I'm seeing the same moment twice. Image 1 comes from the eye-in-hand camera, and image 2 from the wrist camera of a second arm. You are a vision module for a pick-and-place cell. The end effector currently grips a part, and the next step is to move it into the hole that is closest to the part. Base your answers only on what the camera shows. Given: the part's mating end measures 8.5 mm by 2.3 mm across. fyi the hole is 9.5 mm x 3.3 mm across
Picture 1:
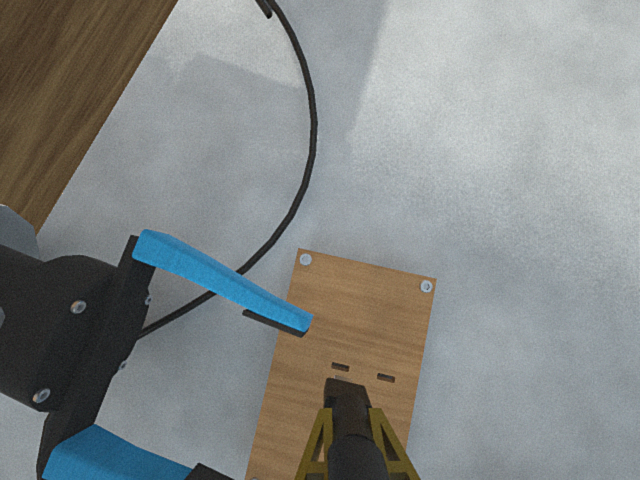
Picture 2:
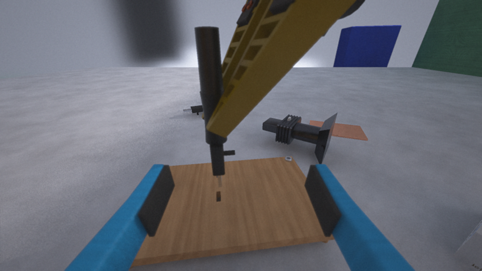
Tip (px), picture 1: [342, 379]
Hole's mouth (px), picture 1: [340, 367]
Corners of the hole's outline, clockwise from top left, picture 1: [332, 361], [349, 366], [348, 372], [330, 368]
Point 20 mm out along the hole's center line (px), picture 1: [342, 380]
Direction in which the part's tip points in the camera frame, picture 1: [0.02, 0.11, 0.99]
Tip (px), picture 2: [220, 182]
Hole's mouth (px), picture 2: [218, 196]
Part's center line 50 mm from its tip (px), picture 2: [214, 115]
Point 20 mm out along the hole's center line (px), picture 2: [216, 174]
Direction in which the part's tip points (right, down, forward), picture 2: [0.01, 0.89, 0.45]
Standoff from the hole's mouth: 11 mm
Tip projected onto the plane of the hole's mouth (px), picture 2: [221, 194]
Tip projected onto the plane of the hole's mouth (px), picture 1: [341, 371]
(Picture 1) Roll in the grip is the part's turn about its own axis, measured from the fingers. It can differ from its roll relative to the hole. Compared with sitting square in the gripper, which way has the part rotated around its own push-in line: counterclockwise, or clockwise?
It has rotated clockwise, by 13 degrees.
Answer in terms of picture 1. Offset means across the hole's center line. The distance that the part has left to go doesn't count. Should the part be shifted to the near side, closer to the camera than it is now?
Yes
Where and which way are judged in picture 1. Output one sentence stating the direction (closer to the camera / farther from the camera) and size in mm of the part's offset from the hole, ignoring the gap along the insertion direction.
The part is 2 mm farther from the camera.
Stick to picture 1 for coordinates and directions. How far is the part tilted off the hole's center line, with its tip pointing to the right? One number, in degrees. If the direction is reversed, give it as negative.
0
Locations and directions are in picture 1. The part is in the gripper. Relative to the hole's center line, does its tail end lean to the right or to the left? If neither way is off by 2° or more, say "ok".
ok
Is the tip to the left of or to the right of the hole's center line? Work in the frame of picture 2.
Right
